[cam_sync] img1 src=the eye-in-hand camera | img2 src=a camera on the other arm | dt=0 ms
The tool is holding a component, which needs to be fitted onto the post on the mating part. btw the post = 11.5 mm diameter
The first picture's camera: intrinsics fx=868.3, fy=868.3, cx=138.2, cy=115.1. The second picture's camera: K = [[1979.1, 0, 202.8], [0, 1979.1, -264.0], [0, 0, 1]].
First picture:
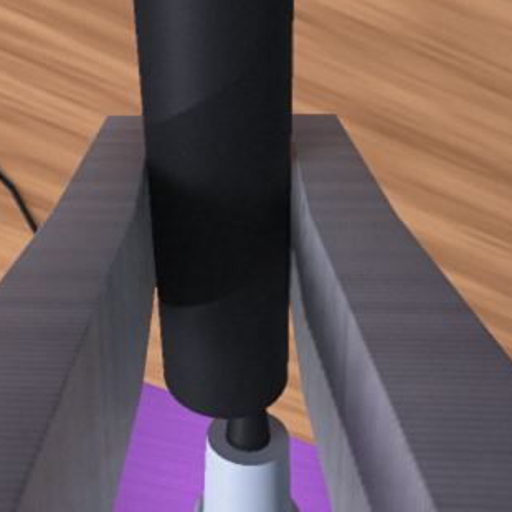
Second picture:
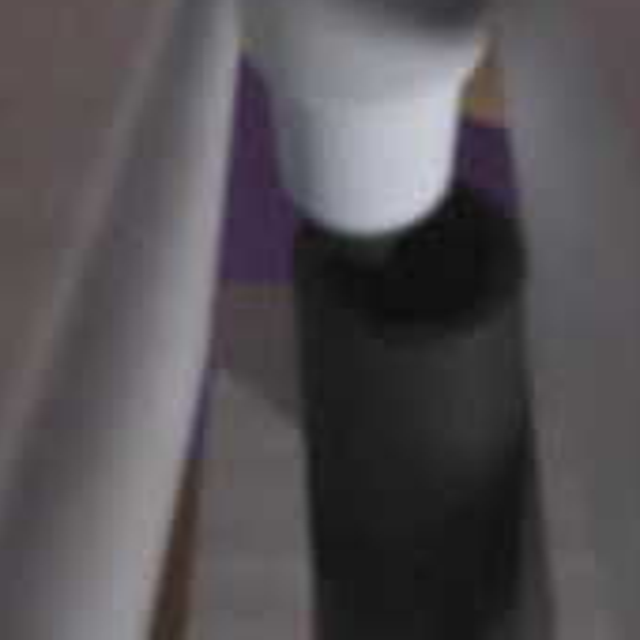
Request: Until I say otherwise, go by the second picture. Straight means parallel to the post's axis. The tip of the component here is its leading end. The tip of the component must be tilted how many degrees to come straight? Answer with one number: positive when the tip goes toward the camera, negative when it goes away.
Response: +8°
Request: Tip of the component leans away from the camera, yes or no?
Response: Yes
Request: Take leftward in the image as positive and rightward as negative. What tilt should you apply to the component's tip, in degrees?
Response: -2°
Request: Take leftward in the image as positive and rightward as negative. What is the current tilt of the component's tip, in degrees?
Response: 2°
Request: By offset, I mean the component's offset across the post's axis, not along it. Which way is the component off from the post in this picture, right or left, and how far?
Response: Right, 3 mm
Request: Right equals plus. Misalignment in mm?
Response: 3 mm
